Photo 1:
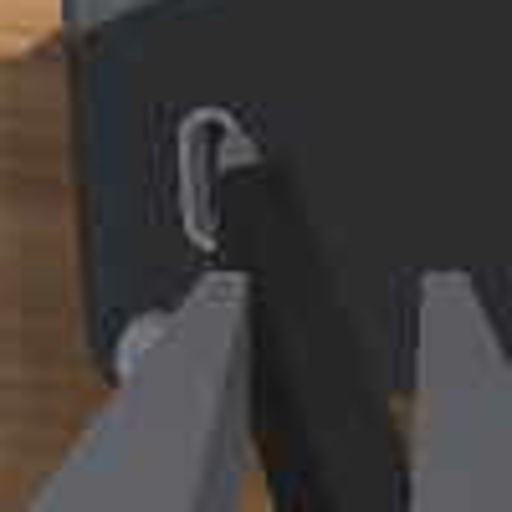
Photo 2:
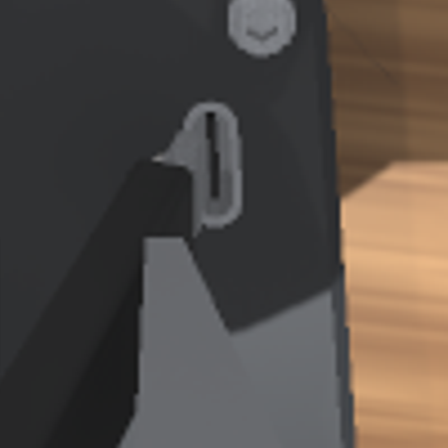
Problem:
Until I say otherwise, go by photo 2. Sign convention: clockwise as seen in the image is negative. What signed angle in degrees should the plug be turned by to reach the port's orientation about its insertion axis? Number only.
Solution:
4
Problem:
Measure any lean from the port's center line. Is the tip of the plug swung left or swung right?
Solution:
It's swung right.
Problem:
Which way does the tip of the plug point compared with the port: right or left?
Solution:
Right
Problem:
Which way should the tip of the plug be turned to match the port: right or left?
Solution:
Left
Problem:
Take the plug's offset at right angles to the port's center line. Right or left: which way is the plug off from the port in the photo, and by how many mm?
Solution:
Left, 2 mm
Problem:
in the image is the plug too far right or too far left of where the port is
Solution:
too far left
